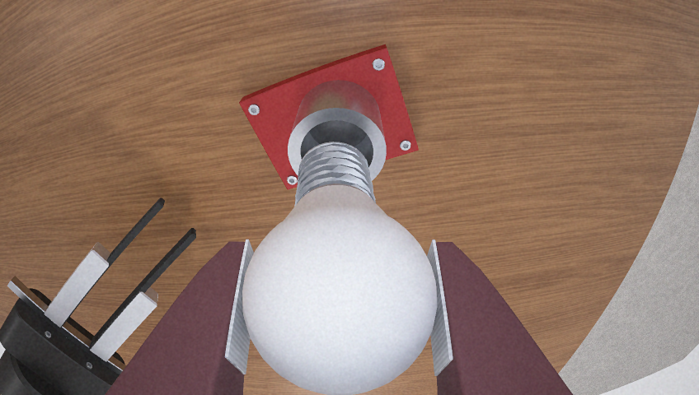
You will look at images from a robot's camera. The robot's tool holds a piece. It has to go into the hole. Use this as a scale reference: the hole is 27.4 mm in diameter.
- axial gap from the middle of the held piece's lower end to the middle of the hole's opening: 7.2 mm
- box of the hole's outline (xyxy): [300, 120, 373, 183]
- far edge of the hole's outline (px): (334, 182)
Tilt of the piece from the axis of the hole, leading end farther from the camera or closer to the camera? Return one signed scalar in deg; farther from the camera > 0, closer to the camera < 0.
-1
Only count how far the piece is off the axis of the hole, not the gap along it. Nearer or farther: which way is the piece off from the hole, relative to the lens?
Farther
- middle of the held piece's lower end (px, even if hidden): (333, 170)
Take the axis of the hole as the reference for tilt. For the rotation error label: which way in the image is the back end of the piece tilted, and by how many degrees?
Right, 3°
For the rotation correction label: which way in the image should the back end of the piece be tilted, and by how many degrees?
Left, 3°
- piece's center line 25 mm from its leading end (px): (335, 216)
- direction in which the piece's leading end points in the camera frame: [-0.06, -0.63, 0.78]
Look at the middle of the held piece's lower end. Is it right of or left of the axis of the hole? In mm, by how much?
0.8 mm left
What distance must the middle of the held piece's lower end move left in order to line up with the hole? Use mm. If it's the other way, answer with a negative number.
-0.8
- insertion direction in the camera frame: [0.00, -0.61, 0.79]
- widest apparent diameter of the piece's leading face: 65 px
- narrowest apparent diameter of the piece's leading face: 53 px
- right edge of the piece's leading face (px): (365, 171)
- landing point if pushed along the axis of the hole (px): (334, 160)
